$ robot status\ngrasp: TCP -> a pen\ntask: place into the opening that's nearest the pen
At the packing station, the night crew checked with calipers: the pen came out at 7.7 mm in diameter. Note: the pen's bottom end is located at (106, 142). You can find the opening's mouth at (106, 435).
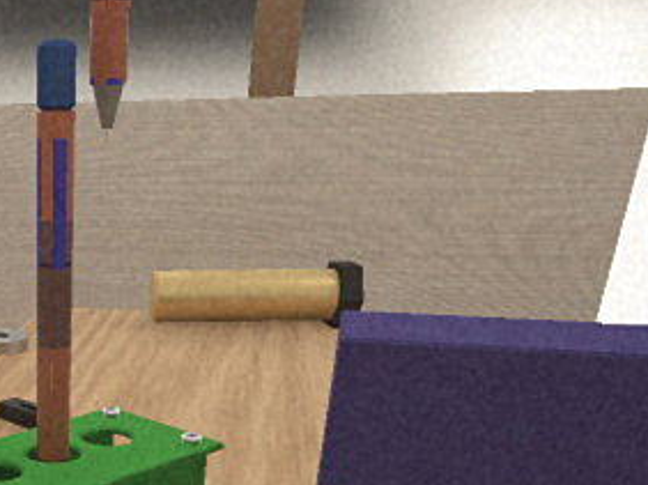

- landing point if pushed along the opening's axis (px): (97, 440)
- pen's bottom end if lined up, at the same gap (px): (117, 142)
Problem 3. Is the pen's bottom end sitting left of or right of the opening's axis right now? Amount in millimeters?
left, 2.3 mm
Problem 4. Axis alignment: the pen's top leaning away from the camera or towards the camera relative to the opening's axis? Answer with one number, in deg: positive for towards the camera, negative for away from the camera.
4
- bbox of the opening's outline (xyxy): [80, 427, 132, 444]
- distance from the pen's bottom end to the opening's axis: 4.4 mm
